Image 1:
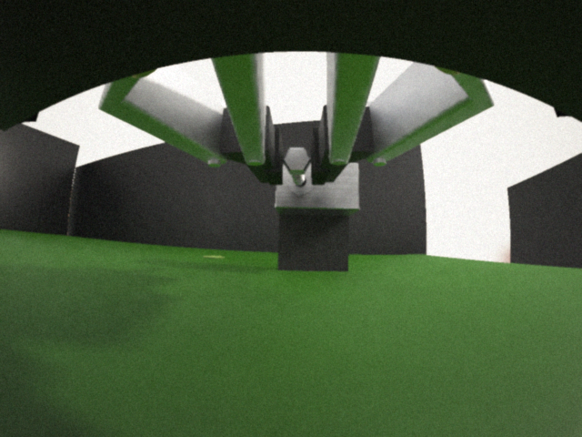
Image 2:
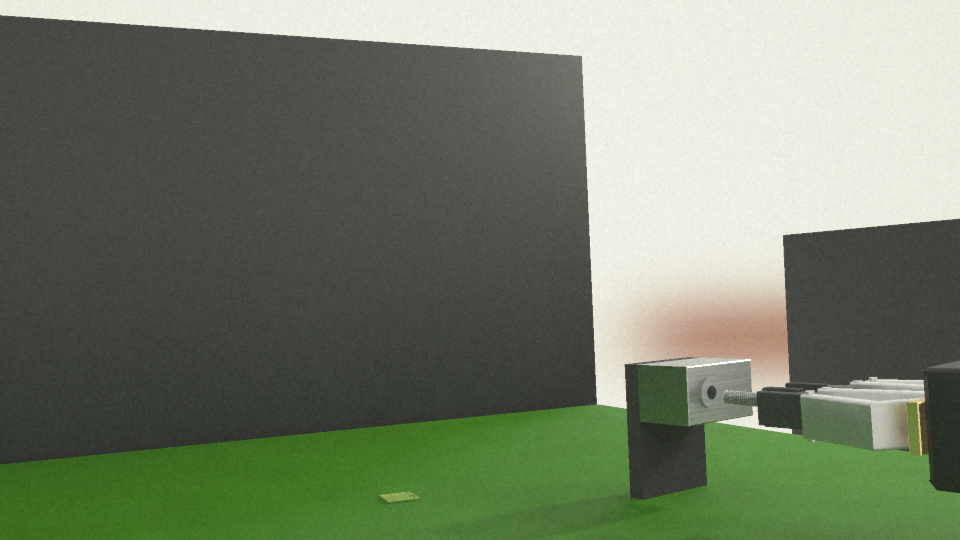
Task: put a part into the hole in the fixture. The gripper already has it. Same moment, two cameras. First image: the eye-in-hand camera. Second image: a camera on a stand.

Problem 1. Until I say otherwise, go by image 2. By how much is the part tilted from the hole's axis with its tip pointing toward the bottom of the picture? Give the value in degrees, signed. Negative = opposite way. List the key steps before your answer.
Tip at [726, 396]
20 mm back along its center line: [755, 399]
If it were straight, that would be at [755, 398]
The difference has a component of 0.6 px toward the bottom of the picture
At about 1.78 px/mm, that's 0.6 / 1.78 = 0.3 mm
Its tail end leans asin(0.3 / 20) = 1° that way, so its tip points toward the top of the picture
Answer: -1
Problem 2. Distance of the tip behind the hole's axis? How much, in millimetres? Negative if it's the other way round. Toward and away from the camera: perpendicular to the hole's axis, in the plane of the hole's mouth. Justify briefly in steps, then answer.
Image 2: tip at [726, 396], hole at [711, 392]
Image 1: tip at [298, 179], hole at [300, 181]
Let g be the gap along the axis, d the offset away from image 2's camera, and s the offset downward in image 2
s ≈ 2.0 mm
In image 2 it looks 8.7 mm out along the axis: 0.78 g + 0.63 d = 8.7
In image 1 it looks -1.5 mm across the axis (right is positive): 0.99 d - 0.13 s = -1.5
Solving: g = 12.2 mm, d = -1.3 mm
Answer: -1.3
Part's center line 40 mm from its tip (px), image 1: [296, 160]
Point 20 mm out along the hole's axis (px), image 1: [300, 173]
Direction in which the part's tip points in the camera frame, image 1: [0.04, 0.09, 1.00]
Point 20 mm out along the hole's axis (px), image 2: [739, 394]
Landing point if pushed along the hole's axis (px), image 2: [710, 395]
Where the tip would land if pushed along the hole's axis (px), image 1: [298, 183]
